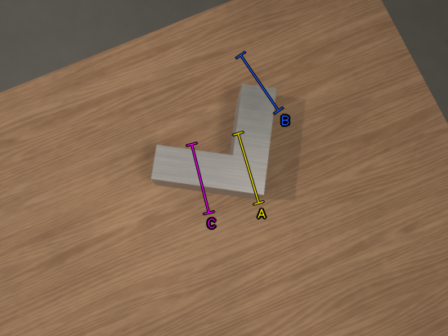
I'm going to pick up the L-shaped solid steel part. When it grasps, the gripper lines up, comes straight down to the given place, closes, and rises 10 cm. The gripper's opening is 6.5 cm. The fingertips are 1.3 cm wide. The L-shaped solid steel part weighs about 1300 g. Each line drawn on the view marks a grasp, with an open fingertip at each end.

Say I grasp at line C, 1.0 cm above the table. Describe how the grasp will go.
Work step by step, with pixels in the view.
Open fingertips: (191, 144) and (208, 212)
Way in: clear.
The fingers overlap it by 2.4 cm from their tips.
Width at the pads: 3.5 cm
Once gripped, the pads press on it about 15° from head-on.
Weight: about 1300 g
Center of mass: (225, 154), 2.8 cm horizontally from the middle of where it's gripped
That's more twist than the pads can resist.
Answer: It swings in the fingers, since they grip too far from its center of mass.
